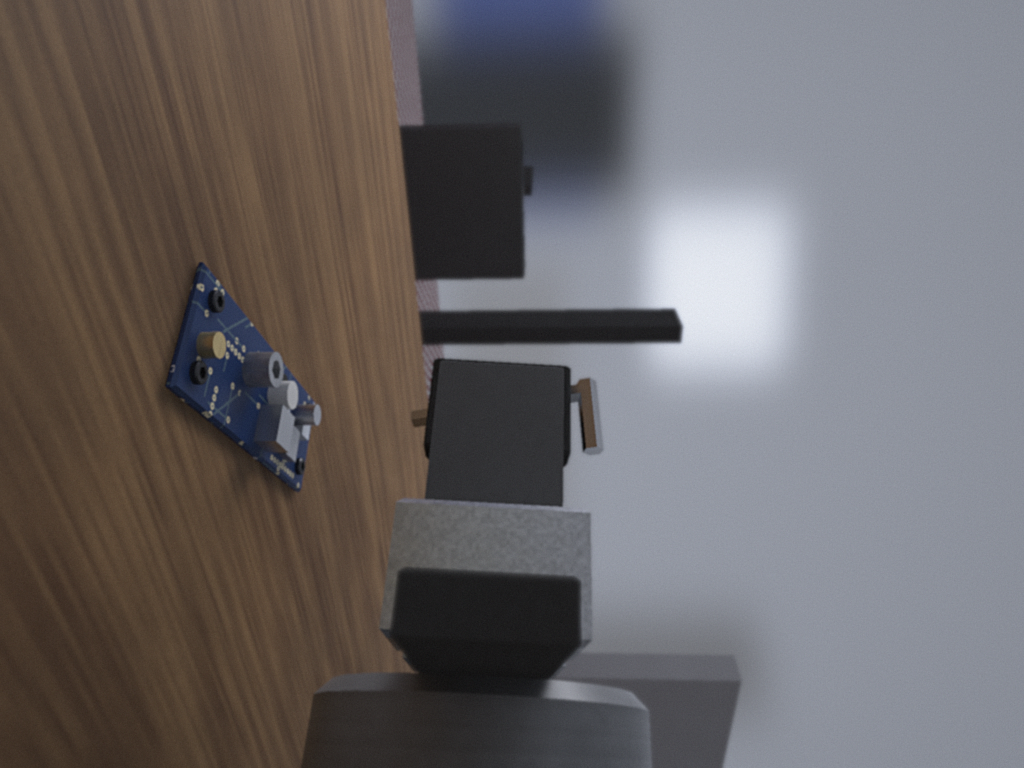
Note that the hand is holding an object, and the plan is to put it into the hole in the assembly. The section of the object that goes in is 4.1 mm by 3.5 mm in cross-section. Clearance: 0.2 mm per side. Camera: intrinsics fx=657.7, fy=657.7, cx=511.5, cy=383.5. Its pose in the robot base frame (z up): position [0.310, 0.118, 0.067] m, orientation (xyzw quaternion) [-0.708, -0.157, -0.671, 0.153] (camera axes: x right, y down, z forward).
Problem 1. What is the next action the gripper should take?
Tilt the object's back end 9 degrees down in the image and 10 degrees away from the camera, pivoting on its tip. Twist it 4 degrees counterclockwise, as seen from its back end. Move the object 10.8 mm up in the image and 4.4 mm away from the camera. Then push it straight in.
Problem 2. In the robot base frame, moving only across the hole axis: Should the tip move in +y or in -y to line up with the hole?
+y
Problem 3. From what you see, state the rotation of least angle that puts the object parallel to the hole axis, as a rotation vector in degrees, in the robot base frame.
[4, 13, 0]
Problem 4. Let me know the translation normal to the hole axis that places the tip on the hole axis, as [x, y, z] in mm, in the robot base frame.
[-0.5, 11.6, 0.0]
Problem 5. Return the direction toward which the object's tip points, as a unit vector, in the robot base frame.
[0.22, -0.07, -0.97]
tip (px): [413, 419]
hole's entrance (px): [276, 369]
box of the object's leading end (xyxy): [410, 410, 417, 427]
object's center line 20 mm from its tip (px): [504, 404]
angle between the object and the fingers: 94 degrees
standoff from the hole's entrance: 31.4 mm
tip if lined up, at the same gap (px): [417, 368]
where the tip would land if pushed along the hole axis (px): [268, 419]
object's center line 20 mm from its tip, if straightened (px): [508, 418]
